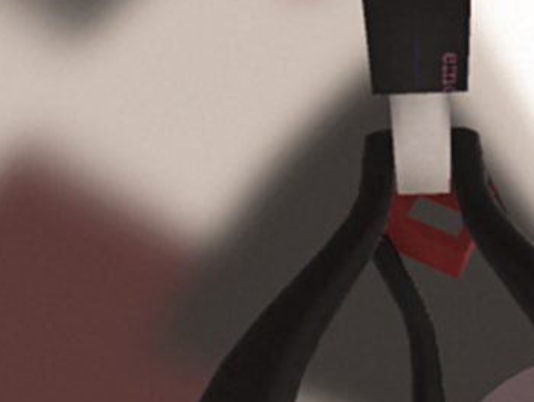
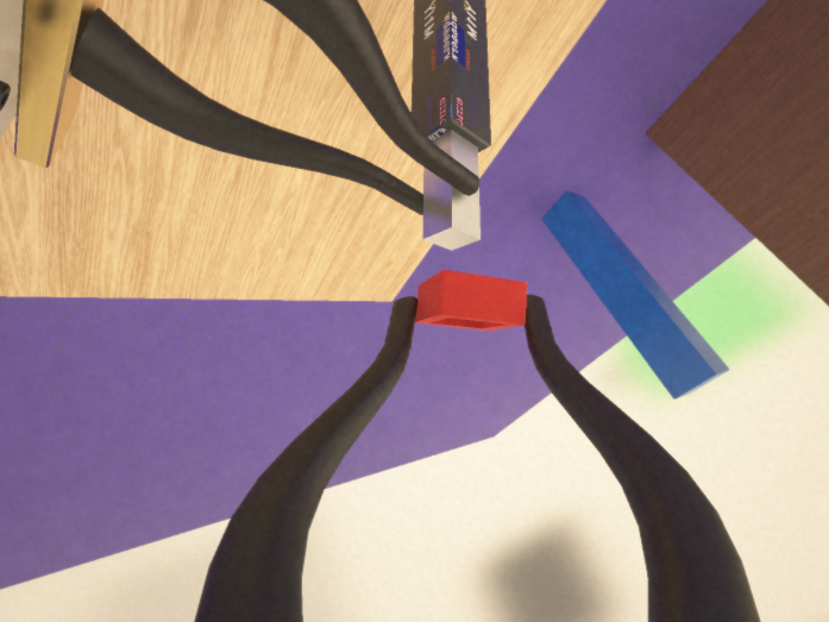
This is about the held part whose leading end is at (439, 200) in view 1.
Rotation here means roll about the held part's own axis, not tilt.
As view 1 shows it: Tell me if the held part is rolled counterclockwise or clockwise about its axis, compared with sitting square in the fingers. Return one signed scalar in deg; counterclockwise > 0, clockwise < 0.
22
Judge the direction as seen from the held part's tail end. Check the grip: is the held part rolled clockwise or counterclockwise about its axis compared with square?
Clockwise
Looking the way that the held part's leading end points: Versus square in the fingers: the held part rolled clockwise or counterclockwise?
Clockwise
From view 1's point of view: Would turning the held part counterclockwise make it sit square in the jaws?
No
